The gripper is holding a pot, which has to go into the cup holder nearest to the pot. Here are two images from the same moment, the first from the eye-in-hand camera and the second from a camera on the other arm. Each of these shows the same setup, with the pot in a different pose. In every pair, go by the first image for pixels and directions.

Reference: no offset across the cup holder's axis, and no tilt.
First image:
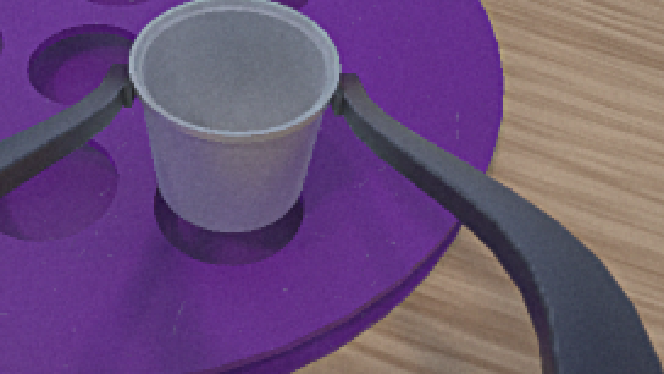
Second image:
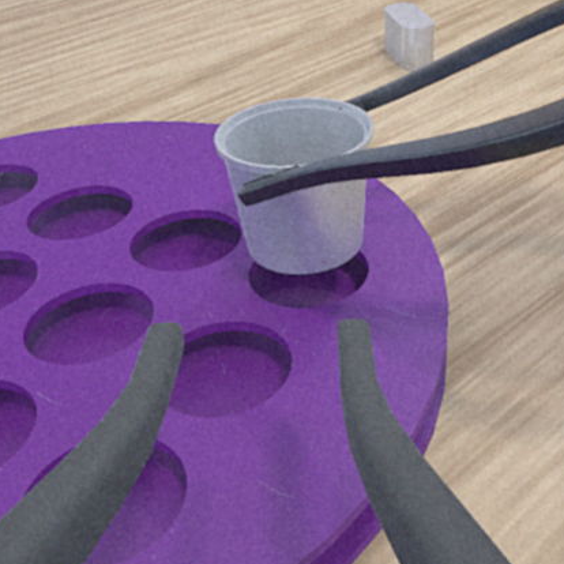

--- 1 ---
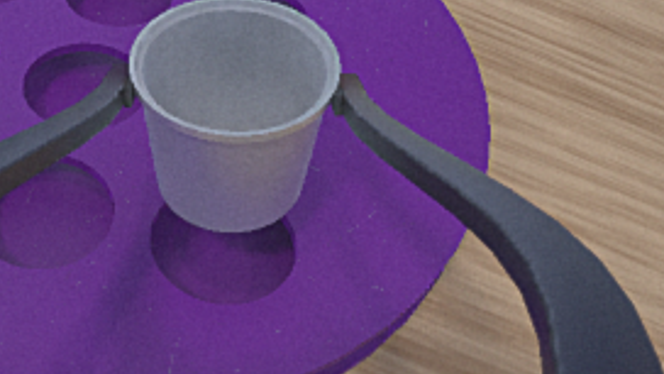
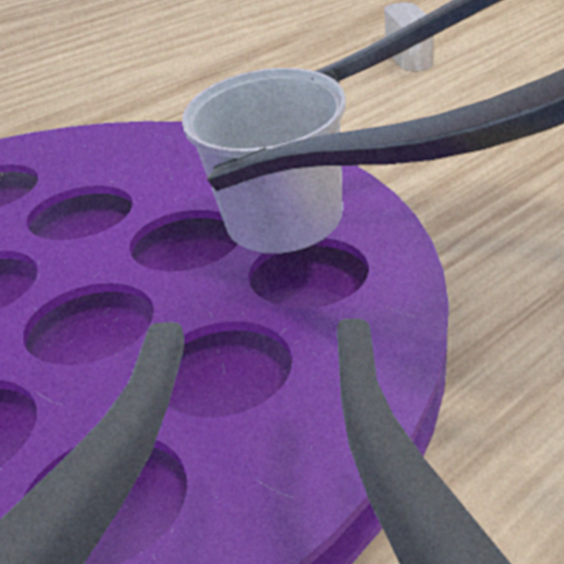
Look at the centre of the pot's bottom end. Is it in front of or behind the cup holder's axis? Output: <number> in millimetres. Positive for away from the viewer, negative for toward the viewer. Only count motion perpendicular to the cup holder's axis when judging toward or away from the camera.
+5.4
